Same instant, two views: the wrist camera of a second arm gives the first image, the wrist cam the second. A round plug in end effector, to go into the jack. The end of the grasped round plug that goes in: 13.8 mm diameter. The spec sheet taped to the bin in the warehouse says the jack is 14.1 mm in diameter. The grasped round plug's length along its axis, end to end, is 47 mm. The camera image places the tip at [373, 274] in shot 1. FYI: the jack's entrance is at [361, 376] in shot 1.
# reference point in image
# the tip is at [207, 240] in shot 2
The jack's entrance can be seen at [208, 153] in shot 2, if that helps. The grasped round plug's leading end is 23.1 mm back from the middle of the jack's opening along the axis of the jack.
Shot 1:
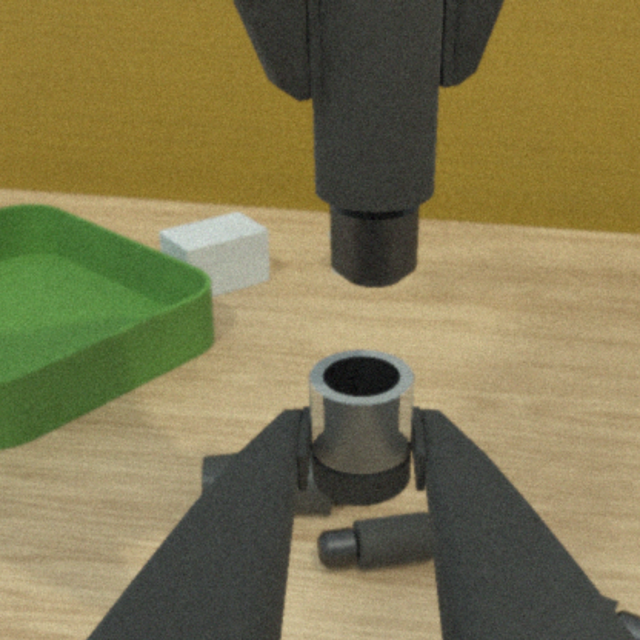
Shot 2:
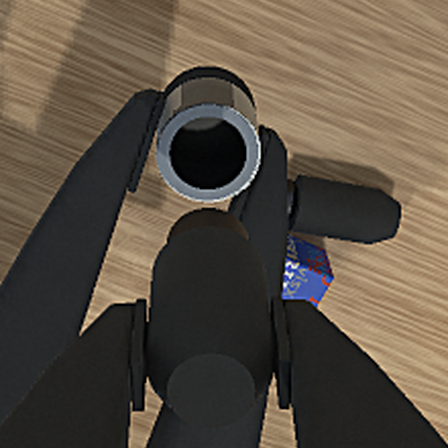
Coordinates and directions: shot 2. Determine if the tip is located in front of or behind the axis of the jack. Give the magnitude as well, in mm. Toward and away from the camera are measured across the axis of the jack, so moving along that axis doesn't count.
behind, 6.6 mm
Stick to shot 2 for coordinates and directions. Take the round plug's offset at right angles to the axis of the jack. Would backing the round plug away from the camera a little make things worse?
Yes
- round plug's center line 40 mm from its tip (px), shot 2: [210, 364]
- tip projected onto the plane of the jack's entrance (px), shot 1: [372, 395]
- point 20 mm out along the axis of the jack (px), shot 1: [361, 275]
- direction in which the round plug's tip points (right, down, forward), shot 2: [0.01, -0.49, 0.87]
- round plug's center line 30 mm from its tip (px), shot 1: [375, 79]
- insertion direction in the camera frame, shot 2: [0.01, -0.49, 0.87]
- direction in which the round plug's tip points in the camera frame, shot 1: [0.00, 0.82, 0.57]
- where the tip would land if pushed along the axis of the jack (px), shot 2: [206, 187]
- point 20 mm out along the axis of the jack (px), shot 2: [209, 196]
